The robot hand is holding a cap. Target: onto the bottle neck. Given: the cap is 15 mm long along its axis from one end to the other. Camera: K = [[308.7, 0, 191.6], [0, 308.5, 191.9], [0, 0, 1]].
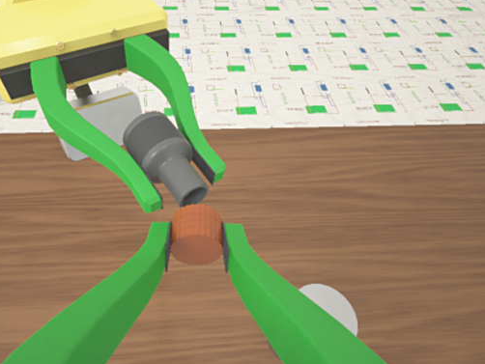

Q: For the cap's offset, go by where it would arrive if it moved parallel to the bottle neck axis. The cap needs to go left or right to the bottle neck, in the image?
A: Right

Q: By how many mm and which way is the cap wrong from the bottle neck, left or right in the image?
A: 5.2 mm left

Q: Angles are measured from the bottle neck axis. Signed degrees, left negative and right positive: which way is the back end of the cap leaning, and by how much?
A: -26.3°

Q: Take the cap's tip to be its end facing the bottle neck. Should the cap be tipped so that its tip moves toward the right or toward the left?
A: Its tip should move toward the left.

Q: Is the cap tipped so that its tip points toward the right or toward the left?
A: Its tip points toward the right.

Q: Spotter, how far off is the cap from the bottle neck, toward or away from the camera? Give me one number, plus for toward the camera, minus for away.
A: +3.1 mm

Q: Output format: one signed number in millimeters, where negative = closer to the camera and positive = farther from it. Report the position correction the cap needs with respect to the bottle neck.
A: 3.1

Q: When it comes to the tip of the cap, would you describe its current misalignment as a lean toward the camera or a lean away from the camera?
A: Away
